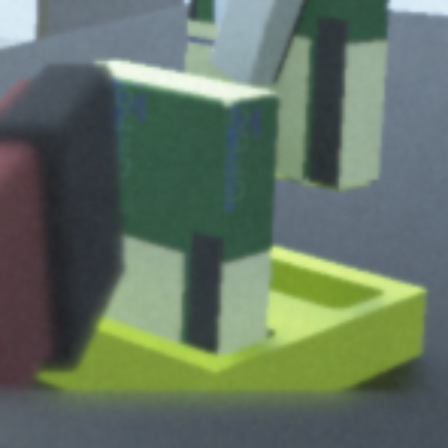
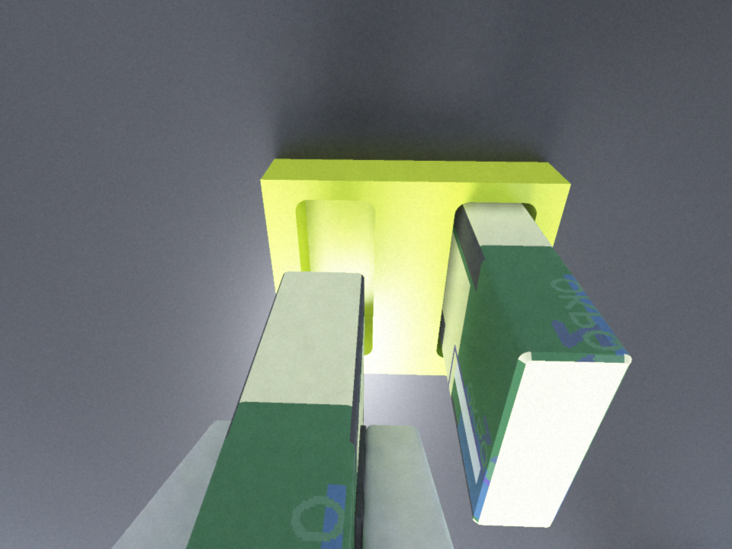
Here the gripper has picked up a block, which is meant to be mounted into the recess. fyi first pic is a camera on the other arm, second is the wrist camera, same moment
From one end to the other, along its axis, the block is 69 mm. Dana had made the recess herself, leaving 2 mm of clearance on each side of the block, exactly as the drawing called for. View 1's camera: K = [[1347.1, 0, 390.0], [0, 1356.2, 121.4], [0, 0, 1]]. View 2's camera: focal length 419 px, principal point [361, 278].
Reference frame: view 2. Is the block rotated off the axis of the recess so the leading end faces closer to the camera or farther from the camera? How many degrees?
closer, 1 deg
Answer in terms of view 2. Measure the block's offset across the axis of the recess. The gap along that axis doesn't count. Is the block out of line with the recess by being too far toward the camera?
No
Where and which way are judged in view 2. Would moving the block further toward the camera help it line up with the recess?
Yes
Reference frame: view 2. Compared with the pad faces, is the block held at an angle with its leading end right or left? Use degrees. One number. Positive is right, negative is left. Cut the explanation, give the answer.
0
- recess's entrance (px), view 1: [278, 275]
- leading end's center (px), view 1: [278, 168]
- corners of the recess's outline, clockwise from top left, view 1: [170, 259], [226, 244], [390, 292], [338, 311]
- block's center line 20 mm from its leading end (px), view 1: [282, 89]
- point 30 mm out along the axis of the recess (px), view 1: [284, 159]
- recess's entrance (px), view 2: [338, 287]
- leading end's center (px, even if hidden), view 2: [328, 357]
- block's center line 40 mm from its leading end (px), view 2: [303, 532]
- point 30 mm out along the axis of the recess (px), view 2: [327, 360]
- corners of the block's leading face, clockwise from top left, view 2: [287, 272], [360, 274], [360, 422], [304, 420]
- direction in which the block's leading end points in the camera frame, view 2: [0.04, -0.56, 0.83]
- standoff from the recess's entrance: 27 mm
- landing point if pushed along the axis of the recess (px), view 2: [338, 292]
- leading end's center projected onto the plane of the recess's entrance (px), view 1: [273, 273]
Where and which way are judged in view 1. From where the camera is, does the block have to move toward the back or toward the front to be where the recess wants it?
front
